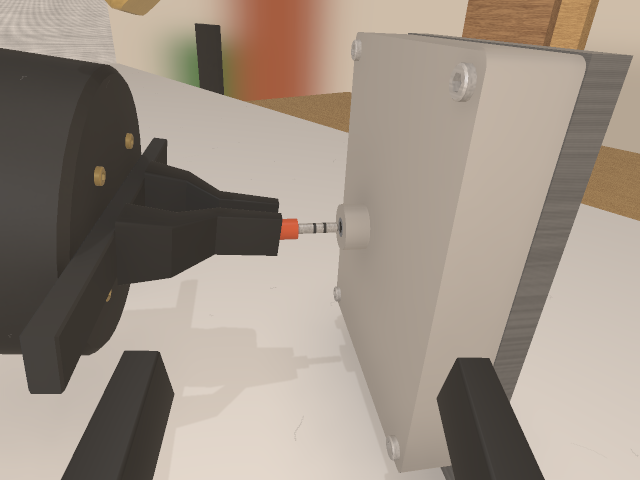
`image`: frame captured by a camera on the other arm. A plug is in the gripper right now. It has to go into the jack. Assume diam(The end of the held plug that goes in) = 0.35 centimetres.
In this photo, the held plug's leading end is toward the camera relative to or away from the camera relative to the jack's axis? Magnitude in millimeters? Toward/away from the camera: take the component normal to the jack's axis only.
Toward, 0.1 mm

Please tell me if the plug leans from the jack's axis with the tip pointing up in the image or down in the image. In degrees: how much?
Up, 0.1 degrees
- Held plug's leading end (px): [337, 227]
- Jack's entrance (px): [340, 227]
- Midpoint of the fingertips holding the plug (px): [277, 226]
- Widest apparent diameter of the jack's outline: 12 px
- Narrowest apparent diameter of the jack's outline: 3 px
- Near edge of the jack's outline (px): [341, 227]
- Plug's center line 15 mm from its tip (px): [294, 228]
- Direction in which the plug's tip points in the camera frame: [0.98, -0.04, 0.18]
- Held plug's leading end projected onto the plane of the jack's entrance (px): [340, 227]
